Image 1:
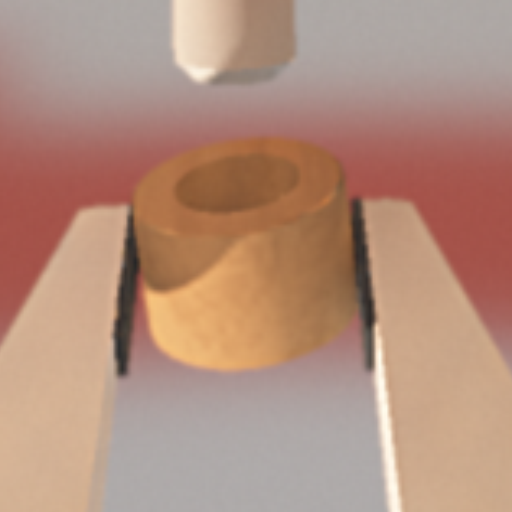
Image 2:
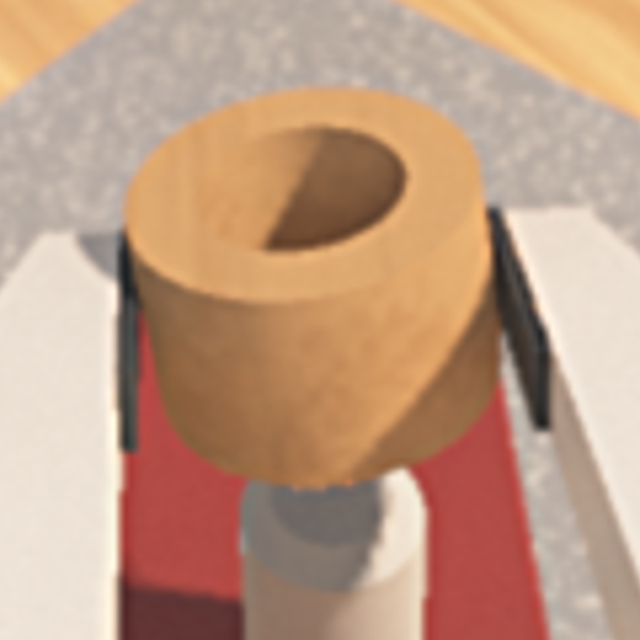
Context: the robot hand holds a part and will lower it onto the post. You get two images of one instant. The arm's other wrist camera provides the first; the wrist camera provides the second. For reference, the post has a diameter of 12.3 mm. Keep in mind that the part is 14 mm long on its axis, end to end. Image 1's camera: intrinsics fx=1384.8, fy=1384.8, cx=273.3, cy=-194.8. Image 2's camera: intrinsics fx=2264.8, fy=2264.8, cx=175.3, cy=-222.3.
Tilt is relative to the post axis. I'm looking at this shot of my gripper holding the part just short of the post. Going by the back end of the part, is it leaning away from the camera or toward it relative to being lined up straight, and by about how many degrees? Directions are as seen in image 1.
Away from the camera, 9°
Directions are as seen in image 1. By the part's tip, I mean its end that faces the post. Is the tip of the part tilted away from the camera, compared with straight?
No
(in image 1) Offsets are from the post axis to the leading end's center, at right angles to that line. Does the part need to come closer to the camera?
Yes.
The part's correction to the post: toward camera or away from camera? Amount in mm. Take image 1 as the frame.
Toward camera, 0.8 mm.
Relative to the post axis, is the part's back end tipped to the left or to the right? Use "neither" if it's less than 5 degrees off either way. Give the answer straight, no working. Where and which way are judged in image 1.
Right
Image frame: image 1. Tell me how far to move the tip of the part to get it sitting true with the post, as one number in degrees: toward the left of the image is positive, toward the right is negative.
-6°
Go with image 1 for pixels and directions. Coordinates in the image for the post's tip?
x=236, y=76
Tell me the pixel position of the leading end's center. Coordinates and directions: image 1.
x=237, y=182
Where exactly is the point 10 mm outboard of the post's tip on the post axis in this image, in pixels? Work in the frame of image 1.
x=238, y=173
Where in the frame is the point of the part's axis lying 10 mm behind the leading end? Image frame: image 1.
x=250, y=271
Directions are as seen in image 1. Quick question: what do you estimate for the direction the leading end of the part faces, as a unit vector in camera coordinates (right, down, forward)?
[-0.13, -0.98, -0.18]
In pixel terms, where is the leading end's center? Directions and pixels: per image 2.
x=330, y=368
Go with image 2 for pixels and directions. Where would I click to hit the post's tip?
x=331, y=493
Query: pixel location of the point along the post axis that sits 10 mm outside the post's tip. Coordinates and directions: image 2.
x=329, y=390
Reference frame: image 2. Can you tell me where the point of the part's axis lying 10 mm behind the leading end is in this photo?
x=309, y=240
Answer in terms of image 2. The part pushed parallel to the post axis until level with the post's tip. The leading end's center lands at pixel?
x=332, y=483
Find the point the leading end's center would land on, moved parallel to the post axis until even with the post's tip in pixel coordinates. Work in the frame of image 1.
x=234, y=74
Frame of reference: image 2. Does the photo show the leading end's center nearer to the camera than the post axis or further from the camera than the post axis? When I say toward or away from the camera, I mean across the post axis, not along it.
Further
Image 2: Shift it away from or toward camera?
Toward
